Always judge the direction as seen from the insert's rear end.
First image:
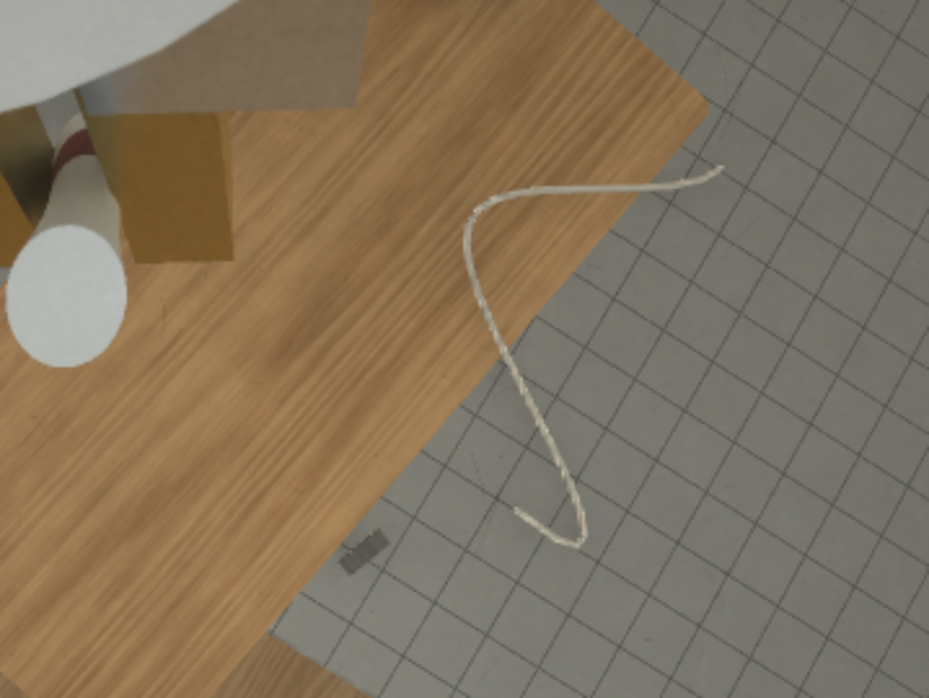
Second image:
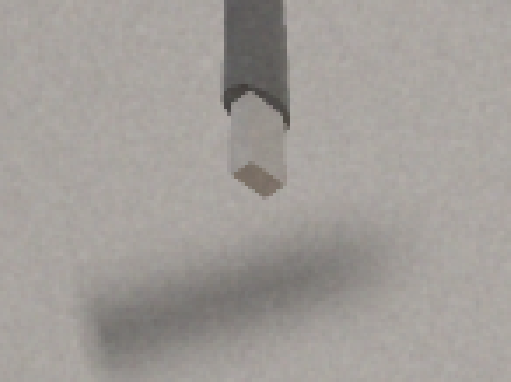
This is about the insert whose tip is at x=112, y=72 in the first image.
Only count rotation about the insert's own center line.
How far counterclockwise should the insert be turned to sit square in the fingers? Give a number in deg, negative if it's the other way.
20
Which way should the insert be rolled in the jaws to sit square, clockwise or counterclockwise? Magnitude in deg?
20° counterclockwise
